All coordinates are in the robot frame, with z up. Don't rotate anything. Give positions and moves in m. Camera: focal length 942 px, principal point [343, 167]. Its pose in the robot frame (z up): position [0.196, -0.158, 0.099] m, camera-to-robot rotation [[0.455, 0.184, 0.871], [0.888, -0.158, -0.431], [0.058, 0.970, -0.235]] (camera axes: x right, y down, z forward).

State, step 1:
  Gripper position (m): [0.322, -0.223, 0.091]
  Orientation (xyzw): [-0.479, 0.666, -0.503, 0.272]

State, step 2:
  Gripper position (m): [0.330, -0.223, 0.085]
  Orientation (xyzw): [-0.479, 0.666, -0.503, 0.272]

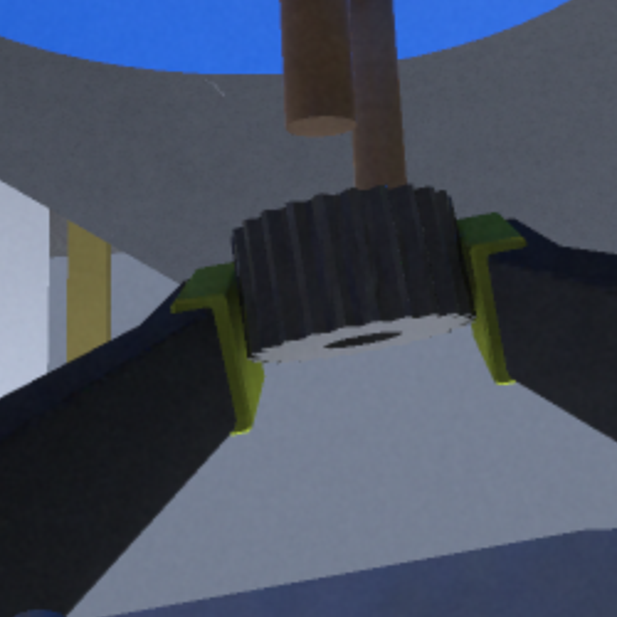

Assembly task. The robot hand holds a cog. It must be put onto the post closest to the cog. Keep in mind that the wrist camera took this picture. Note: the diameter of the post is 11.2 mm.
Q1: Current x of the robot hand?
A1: 0.330
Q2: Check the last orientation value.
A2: [-0.479, 0.666, -0.503, 0.272]
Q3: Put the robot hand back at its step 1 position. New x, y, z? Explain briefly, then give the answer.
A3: Now at [0.330, -0.223, 0.085]
Move by [-0.008, 0.000, 0.006]
x: 0.330 - 0.008 = 0.322
y: -0.223 + 0.000 = -0.223
z: 0.085 + 0.006 = 0.091
Answer: [0.322, -0.223, 0.091]
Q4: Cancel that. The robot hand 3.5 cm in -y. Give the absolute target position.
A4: [0.330, -0.258, 0.085]
